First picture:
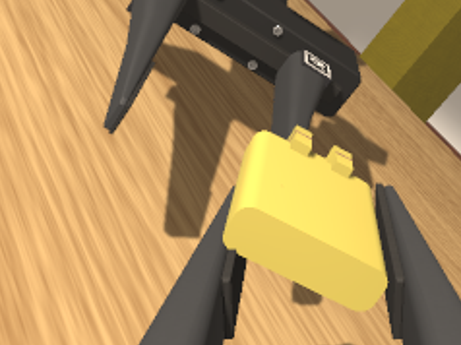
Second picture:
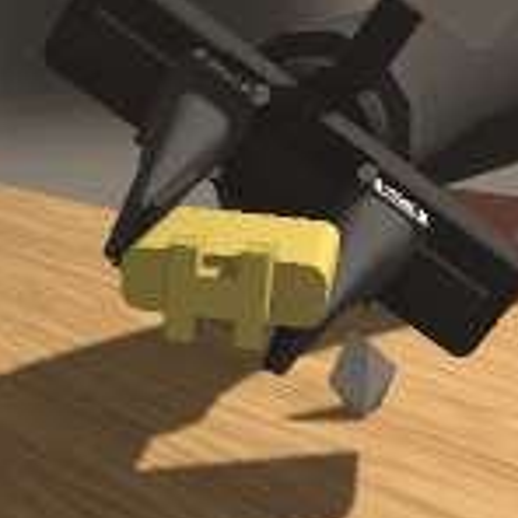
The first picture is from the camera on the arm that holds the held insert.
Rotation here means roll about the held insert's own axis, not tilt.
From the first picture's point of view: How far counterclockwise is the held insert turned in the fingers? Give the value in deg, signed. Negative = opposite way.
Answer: -30.0
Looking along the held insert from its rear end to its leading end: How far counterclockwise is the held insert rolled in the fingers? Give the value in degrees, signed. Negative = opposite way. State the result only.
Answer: -30.0
